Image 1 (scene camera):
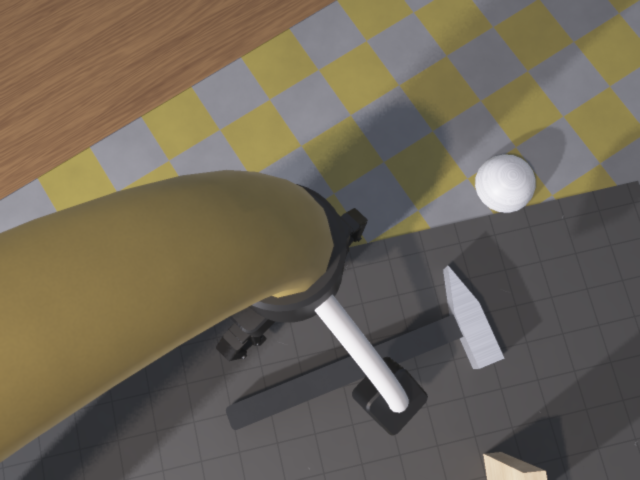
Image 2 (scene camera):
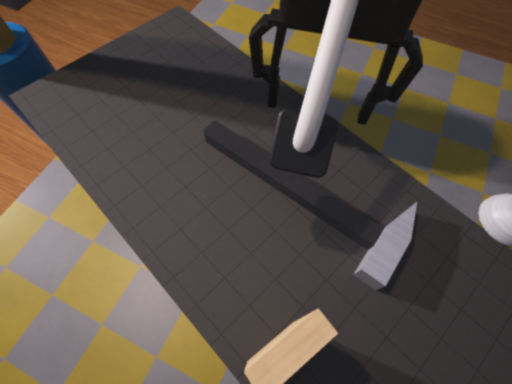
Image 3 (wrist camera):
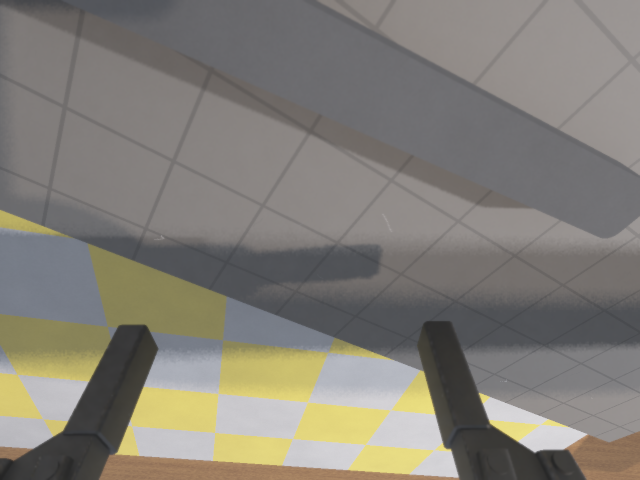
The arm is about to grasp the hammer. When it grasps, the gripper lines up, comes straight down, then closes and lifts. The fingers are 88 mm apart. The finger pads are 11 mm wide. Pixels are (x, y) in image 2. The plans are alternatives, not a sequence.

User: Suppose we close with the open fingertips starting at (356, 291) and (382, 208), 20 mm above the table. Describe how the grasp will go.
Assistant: It slips out as the fingers close.

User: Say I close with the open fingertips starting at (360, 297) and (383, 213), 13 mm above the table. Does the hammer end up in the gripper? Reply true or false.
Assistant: true

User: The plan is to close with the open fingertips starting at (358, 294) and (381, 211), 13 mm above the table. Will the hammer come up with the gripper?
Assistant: Yes

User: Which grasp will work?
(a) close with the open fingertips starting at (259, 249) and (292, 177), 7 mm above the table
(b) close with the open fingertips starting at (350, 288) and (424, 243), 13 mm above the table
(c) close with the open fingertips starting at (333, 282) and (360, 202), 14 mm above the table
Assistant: (c)

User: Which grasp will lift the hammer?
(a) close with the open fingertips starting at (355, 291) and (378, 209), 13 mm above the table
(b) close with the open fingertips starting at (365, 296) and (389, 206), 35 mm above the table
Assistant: (a)

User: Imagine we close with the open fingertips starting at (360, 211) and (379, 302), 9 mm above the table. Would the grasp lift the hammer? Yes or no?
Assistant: Yes

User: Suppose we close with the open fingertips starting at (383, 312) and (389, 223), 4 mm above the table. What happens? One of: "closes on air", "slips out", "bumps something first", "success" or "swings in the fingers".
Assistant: bumps something first

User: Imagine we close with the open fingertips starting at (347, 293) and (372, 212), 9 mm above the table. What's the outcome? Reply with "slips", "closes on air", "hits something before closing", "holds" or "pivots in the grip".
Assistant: holds
